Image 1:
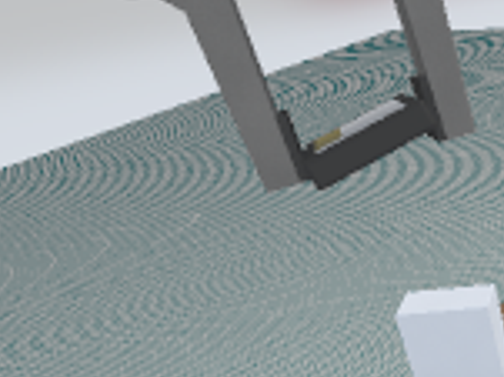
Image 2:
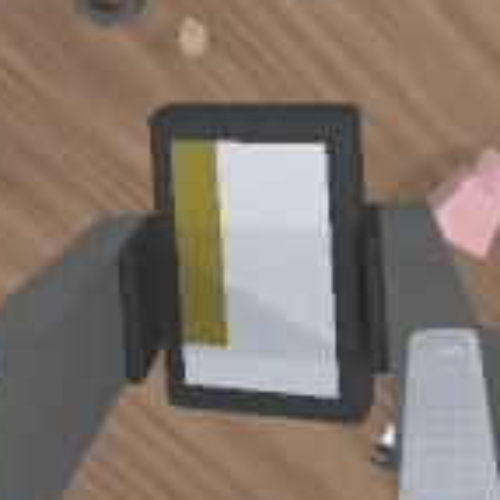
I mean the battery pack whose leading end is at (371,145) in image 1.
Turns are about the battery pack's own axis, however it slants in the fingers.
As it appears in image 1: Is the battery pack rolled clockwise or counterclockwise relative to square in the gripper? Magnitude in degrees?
counterclockwise, 13°
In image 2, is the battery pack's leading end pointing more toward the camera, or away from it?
away
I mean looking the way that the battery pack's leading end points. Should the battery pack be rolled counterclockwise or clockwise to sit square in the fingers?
counterclockwise
